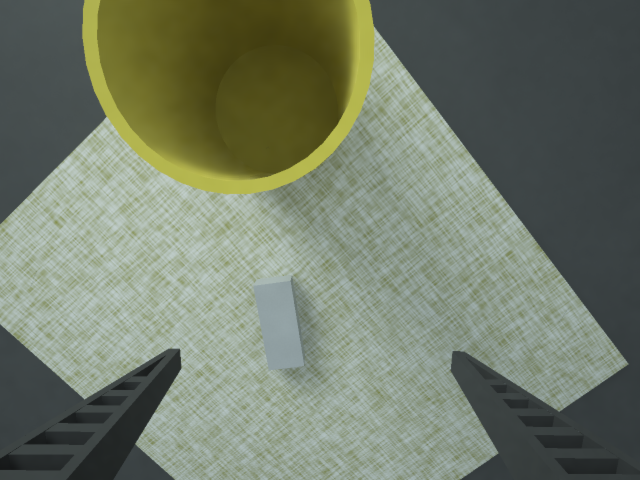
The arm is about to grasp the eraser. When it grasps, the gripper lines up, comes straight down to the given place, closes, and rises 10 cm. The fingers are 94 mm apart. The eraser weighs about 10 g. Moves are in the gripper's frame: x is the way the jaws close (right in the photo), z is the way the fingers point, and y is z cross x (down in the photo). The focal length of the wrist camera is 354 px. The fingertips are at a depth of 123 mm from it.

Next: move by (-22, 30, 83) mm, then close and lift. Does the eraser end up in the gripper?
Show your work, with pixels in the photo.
Open fingertips: (199, 330) and (358, 332)
Their height above the table: 4 mm
Way in: clear.
The fingers overlap it by 7 mm from their tips.
Width at the pads: 21 mm
Once gripped, the pads press on it about 5° from head-on.
Weight: about 10 g
Center of mass: (280, 322), 7 mm horizontally from the middle of where it's gripped
The pads can hold that.
Answer: Yes.

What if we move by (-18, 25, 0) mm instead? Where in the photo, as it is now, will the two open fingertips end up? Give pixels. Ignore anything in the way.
(136, 420) and (396, 422)

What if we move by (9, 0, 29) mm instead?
(227, 322) and (447, 324)

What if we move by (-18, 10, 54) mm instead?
(186, 319) and (373, 321)

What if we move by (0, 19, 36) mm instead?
(213, 353) and (418, 355)

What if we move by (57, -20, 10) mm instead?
(344, 294) and (601, 296)

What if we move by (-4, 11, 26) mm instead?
(197, 350) and (418, 352)

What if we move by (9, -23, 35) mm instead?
(229, 266) and (447, 269)
